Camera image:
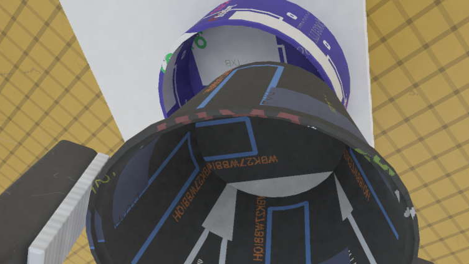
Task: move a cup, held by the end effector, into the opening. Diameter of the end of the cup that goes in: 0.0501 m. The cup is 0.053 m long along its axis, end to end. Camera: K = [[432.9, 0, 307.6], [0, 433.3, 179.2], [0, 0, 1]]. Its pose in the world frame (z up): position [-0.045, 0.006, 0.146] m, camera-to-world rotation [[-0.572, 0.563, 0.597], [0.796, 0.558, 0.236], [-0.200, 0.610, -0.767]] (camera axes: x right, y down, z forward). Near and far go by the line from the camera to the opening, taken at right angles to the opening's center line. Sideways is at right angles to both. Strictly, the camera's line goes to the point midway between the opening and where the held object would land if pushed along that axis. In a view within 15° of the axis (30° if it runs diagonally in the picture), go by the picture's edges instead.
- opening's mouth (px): (247, 115)
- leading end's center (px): (271, 136)
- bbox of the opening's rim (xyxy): [162, 25, 335, 184]
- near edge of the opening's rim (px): (285, 41)
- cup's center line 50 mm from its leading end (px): (256, 246)
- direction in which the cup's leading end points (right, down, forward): [0.00, -0.58, 0.81]
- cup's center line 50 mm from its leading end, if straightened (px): (214, 250)
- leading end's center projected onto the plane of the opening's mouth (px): (275, 128)

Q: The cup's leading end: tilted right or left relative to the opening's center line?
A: left

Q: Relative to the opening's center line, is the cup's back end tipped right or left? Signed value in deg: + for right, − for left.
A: 9

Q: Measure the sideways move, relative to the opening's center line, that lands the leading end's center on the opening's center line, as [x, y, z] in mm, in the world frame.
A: [2.5, -10.0, 0.0]

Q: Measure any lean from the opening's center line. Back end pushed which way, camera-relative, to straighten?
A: Away from the camera.

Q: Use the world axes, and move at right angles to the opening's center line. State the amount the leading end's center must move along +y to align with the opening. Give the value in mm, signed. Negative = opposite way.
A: -10.0

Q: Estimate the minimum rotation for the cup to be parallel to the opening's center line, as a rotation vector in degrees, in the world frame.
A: [8, 9, 0]

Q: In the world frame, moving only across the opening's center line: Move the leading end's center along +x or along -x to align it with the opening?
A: +x

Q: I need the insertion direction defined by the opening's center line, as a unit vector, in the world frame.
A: [0.00, 0.00, -1.00]
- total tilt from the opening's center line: 12°
